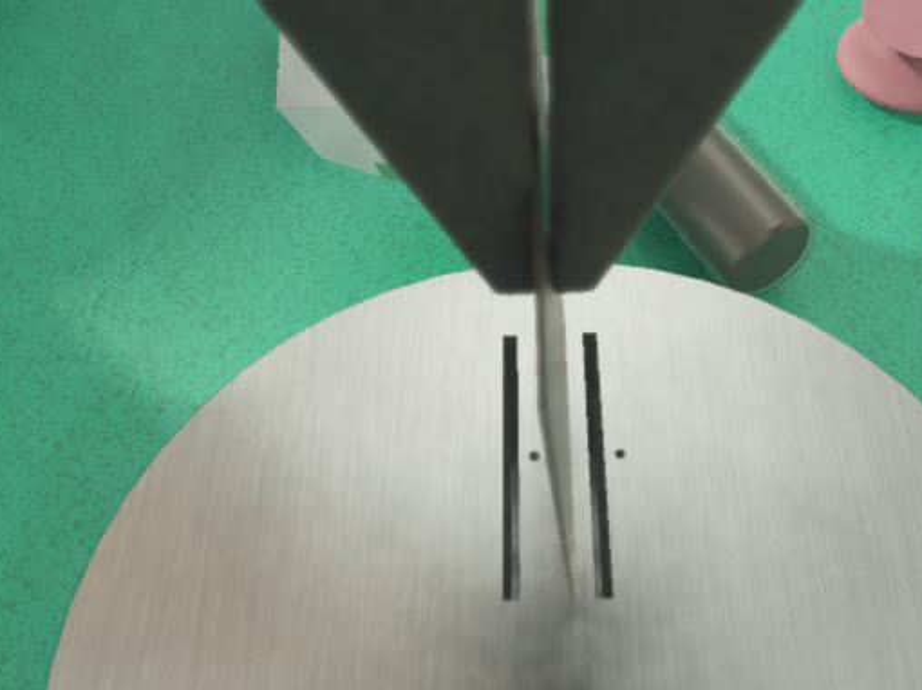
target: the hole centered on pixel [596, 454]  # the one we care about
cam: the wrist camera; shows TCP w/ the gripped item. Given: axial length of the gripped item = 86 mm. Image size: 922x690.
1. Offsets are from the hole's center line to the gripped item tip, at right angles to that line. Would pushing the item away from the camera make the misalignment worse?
No
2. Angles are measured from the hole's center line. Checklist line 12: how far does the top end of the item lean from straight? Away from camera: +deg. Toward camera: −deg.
-8°
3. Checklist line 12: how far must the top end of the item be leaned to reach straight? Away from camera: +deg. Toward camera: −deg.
8°
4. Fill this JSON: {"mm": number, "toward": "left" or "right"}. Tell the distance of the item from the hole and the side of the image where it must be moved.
{"mm": 5.0, "toward": "right"}
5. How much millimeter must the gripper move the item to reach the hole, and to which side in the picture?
5.0 mm to the right
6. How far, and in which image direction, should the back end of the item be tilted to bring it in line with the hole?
2° to the right
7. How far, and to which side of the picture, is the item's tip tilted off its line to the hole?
2° to the right
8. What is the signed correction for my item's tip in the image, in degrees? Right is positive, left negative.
-2°
